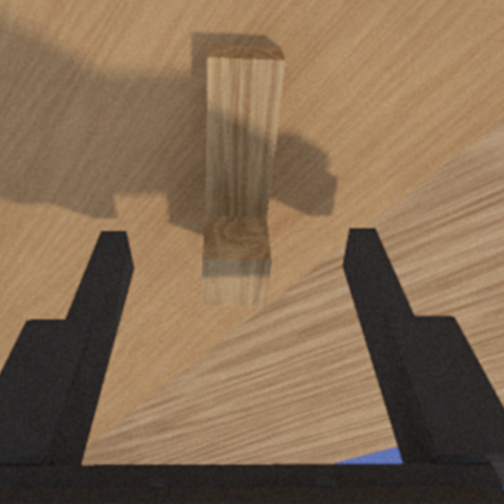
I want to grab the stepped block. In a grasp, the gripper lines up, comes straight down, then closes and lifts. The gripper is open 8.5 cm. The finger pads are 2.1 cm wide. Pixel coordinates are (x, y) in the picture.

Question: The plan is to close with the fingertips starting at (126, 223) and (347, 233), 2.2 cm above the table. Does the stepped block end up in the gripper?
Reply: Yes.
